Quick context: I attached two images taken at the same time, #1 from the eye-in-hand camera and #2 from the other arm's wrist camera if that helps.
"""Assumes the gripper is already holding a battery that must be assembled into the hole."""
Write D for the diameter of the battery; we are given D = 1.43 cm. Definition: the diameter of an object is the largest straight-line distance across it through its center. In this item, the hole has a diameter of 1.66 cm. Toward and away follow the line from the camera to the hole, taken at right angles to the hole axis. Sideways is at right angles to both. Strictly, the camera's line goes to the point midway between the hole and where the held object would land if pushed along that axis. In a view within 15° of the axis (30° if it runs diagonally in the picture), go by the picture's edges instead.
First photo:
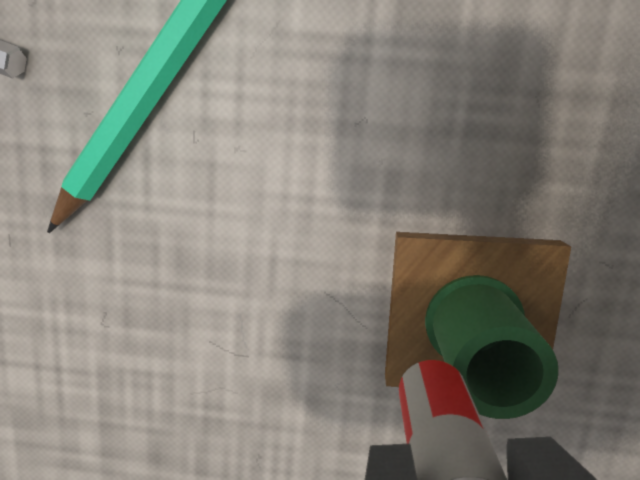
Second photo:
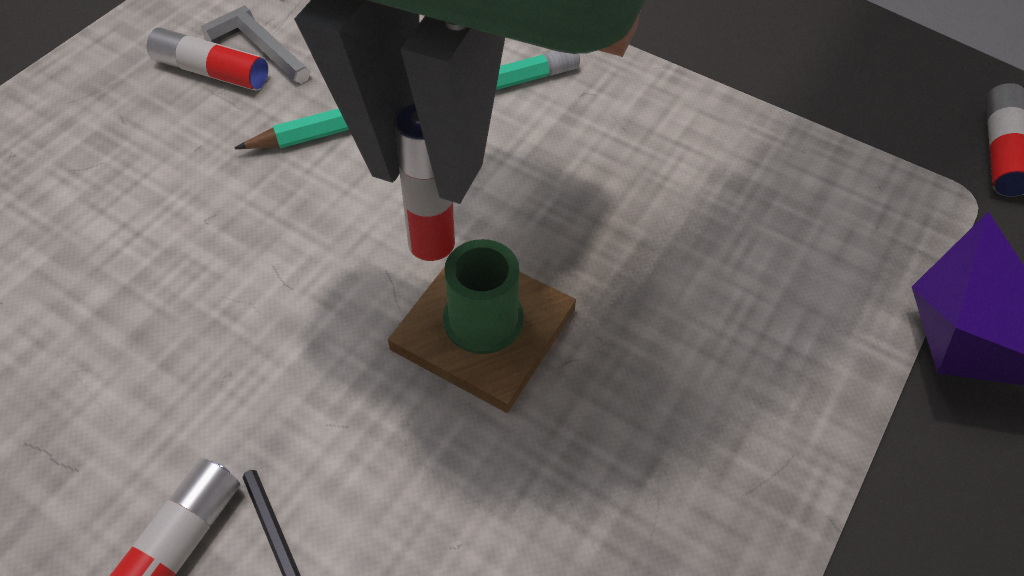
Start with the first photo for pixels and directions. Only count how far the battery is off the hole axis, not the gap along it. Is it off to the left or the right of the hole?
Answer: left
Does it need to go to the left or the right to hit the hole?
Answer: right
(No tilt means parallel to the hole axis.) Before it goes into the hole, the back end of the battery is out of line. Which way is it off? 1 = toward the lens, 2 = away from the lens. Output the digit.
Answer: 1
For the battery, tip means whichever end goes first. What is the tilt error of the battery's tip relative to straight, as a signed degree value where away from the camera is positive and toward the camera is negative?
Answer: +2°
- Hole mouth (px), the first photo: [504, 374]
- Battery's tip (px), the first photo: [431, 389]
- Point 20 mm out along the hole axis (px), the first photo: [538, 432]
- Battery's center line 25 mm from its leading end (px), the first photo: [454, 469]
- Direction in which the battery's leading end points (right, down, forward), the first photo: [0.09, -0.21, 0.97]
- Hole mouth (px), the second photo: [481, 268]
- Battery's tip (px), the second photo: [431, 243]
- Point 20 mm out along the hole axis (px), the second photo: [480, 228]
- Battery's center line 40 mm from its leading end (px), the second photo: [423, 148]
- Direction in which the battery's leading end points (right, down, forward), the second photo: [-0.03, 0.59, 0.80]
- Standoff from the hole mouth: 5 mm
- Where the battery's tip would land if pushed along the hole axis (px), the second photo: [432, 252]
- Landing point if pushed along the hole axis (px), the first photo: [428, 378]
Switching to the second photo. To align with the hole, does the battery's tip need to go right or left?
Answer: Right
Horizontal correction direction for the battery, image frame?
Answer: right
